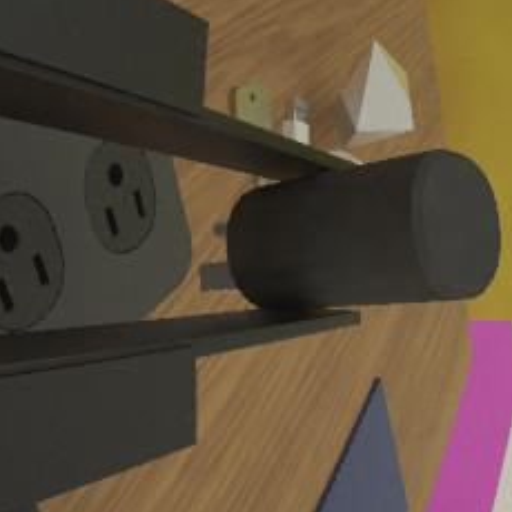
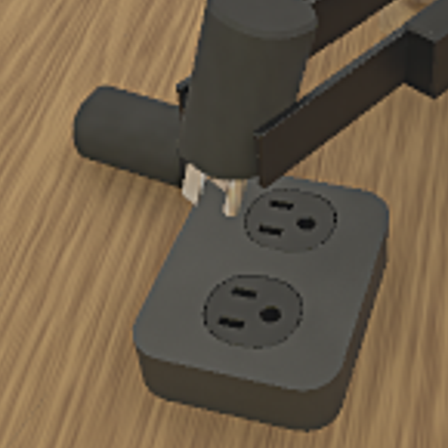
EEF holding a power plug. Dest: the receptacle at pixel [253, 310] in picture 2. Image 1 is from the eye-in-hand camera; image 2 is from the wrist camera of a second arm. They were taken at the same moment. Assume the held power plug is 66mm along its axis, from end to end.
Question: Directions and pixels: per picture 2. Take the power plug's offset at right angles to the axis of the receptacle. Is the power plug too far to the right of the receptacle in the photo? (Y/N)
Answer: N
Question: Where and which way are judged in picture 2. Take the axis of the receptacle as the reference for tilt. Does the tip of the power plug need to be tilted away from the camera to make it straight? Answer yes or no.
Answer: yes
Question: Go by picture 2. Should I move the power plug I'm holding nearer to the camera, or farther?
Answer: I should move it nearer.
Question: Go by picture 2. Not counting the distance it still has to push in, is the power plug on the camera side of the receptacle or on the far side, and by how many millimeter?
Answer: On the far side, 14.8 mm.
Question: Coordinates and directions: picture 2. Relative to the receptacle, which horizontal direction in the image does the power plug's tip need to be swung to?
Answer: Right
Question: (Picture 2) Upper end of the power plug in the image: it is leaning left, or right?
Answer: right
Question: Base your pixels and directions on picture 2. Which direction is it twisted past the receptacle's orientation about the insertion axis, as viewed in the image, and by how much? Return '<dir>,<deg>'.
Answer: clockwise,26.5
